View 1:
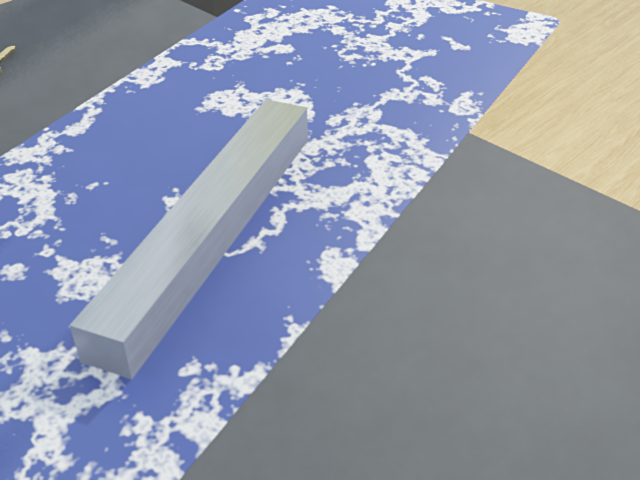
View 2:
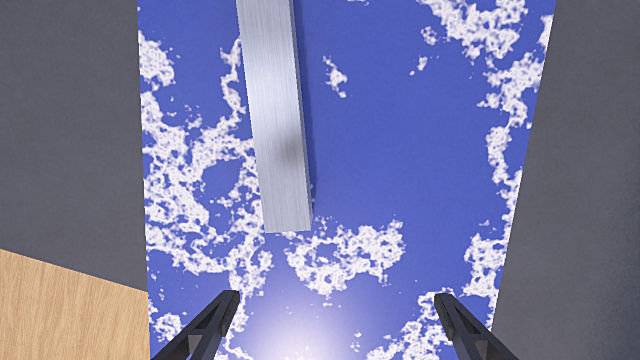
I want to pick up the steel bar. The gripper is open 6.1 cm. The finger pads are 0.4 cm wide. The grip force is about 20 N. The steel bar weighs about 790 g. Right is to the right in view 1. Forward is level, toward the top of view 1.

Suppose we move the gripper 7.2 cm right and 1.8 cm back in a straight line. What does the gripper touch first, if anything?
Nothing
